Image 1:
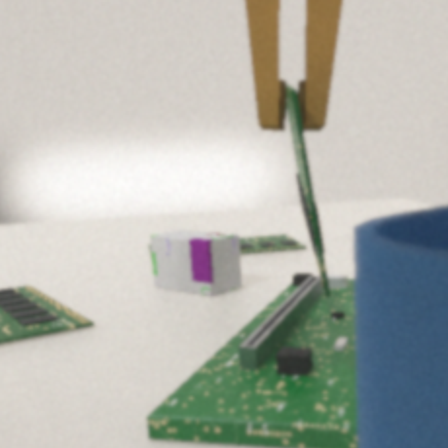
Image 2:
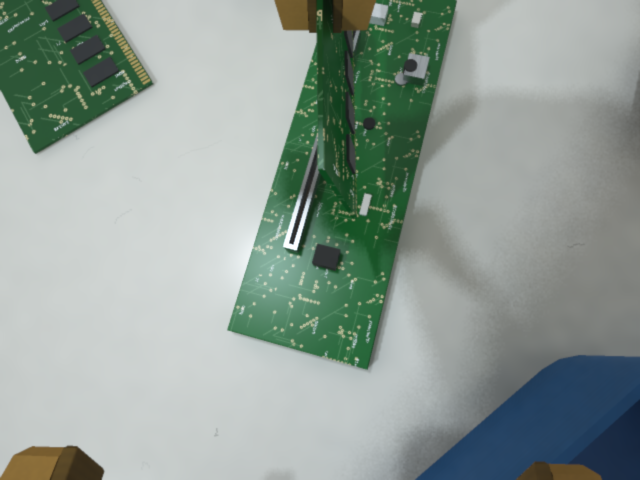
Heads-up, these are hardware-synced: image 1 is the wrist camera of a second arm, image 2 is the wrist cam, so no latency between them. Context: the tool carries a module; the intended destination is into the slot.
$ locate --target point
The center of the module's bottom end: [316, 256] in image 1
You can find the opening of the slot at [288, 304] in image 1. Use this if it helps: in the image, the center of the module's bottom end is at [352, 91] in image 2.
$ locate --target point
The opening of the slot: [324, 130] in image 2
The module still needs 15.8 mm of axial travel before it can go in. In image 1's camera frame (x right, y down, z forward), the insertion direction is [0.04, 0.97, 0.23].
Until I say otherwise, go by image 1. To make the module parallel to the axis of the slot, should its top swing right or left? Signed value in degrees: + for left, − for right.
-8

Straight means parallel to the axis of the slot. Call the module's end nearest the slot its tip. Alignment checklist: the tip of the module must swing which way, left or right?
left

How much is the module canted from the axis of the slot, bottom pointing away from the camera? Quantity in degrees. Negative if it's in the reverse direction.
5

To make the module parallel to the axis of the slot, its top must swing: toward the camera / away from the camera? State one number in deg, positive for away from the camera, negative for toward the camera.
5

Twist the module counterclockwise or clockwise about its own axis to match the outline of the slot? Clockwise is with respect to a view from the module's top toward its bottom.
Clockwise

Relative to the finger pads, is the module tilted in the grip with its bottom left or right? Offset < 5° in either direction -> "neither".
Right

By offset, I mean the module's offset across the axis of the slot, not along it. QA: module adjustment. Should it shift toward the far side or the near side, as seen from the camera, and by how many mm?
Near side, 8.0 mm
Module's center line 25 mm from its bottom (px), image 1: [305, 188]
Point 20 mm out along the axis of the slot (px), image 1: [285, 249]
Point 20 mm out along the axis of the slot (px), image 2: [321, 105]
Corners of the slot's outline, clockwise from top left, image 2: [350, 31], [355, 32], [295, 240], [289, 239]
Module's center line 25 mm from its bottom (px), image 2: [341, 55]
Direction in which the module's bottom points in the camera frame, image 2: [0.19, 0.15, 0.97]
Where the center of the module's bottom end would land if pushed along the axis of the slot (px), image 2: [352, 112]
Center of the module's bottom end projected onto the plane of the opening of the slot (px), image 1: [318, 298]
